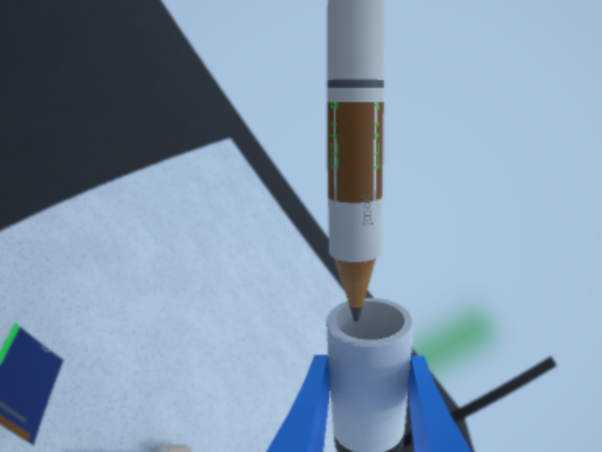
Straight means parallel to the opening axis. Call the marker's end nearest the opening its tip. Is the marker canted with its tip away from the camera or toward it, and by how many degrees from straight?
Tip toward the camera, 2.2°

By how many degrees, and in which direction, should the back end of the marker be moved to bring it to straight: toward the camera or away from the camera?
2.2°, toward the camera

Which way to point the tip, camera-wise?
Away from the camera.

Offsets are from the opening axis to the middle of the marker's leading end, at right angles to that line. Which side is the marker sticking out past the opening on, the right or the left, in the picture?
left

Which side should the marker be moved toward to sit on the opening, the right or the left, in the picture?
right

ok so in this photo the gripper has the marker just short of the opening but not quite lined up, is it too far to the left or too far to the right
too far to the left

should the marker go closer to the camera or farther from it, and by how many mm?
farther from the camera, 2.3 mm

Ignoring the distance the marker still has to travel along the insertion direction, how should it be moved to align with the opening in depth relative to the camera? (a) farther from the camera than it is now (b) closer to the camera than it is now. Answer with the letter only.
a

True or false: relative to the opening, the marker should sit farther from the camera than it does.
True
